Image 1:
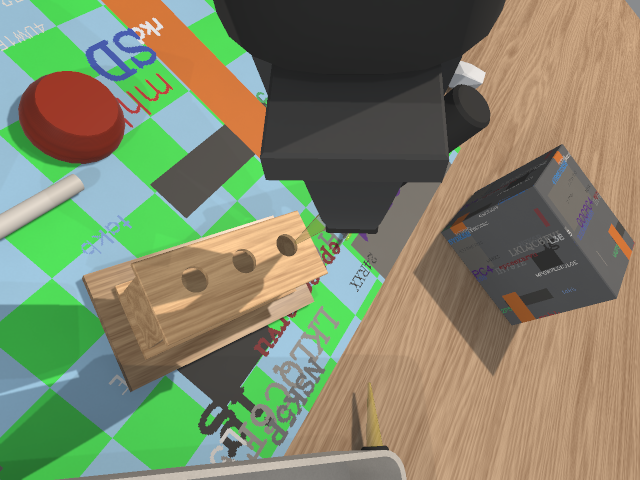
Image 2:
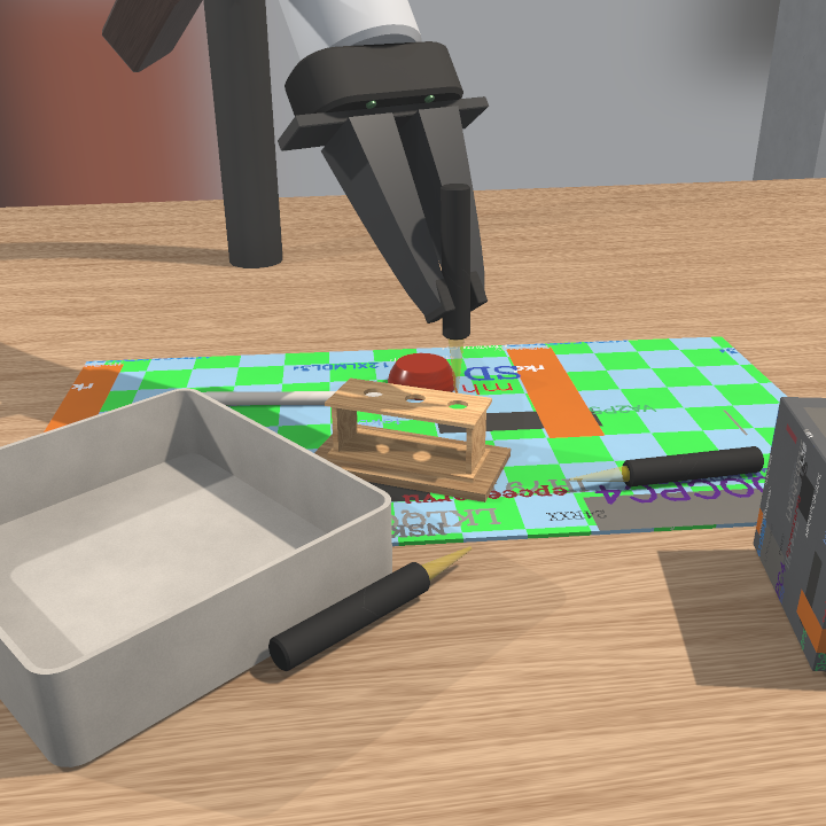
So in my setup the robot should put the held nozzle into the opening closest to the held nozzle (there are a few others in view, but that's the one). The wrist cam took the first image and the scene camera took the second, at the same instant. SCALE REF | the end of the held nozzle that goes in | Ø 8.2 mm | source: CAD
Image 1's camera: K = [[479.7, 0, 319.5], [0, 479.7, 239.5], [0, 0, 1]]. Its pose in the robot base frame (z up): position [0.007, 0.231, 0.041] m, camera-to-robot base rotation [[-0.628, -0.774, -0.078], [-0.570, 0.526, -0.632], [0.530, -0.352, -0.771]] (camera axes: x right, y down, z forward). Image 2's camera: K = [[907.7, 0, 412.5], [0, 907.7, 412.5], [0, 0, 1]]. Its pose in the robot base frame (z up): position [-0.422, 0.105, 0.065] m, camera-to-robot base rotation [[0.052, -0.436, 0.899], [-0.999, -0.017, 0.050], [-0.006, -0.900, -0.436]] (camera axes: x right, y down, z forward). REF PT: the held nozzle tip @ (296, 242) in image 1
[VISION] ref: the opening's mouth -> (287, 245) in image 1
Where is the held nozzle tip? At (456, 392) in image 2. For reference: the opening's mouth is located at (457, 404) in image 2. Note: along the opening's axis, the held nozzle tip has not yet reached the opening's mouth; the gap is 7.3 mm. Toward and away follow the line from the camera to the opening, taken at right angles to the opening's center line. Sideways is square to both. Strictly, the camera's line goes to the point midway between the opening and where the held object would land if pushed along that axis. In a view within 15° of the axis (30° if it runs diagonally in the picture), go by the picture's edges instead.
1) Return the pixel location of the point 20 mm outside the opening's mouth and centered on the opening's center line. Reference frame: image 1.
(309, 228)

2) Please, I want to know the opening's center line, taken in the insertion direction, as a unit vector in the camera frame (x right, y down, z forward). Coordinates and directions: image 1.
[-0.53, 0.35, 0.77]

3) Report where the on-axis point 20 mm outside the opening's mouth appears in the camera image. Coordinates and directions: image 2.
(458, 368)

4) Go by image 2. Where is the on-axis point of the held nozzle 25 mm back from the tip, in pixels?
(456, 346)

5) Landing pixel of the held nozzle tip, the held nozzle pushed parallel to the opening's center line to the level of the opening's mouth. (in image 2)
(456, 405)

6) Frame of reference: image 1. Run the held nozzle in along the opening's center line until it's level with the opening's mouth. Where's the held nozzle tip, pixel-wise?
(287, 248)

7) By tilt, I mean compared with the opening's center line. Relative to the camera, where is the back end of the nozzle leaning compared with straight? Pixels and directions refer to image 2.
Away from the camera

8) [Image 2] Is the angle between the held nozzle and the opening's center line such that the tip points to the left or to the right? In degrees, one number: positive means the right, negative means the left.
1

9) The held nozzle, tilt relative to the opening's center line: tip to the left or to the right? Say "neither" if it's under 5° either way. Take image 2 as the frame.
neither

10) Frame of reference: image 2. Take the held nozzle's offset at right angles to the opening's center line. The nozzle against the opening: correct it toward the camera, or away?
away

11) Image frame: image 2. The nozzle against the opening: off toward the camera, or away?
toward the camera

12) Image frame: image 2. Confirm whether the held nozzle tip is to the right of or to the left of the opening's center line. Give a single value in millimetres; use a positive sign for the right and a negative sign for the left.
-0.8
